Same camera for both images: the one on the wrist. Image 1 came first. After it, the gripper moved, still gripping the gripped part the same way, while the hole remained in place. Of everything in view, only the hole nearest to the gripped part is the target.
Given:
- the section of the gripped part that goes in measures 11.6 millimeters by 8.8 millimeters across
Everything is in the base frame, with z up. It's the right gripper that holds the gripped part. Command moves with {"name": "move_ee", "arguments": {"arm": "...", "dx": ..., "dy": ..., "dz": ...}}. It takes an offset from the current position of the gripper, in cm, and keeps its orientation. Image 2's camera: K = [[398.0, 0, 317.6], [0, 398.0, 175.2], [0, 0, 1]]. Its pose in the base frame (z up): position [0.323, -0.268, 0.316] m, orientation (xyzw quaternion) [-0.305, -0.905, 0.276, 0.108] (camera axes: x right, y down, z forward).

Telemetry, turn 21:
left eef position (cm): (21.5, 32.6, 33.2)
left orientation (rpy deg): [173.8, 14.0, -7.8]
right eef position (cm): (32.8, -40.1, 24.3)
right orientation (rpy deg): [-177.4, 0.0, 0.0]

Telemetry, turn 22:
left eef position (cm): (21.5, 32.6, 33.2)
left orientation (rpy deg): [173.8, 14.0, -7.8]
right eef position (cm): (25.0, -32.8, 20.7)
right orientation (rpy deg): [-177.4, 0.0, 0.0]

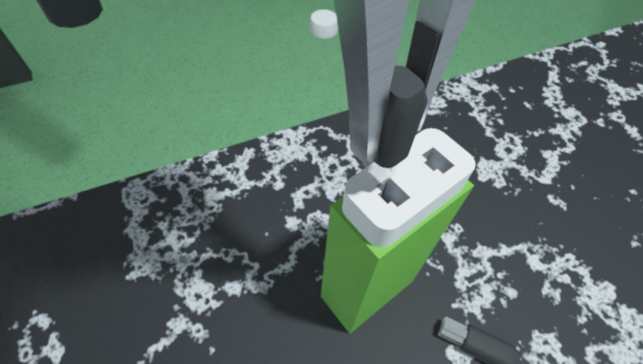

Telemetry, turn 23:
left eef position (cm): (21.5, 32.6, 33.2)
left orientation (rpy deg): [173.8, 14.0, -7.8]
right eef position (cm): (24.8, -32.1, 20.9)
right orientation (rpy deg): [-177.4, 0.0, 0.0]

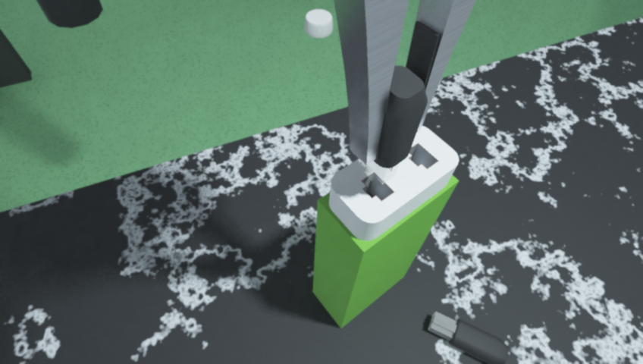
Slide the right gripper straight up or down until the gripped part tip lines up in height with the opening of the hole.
{"name": "move_ee", "arguments": {"arm": "right", "dx": 0.0, "dy": 0.0, "dz": -1.0}}
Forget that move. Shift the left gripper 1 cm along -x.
{"name": "move_ee", "arguments": {"arm": "left", "dx": -1.0, "dy": 0.0, "dz": 0.0}}
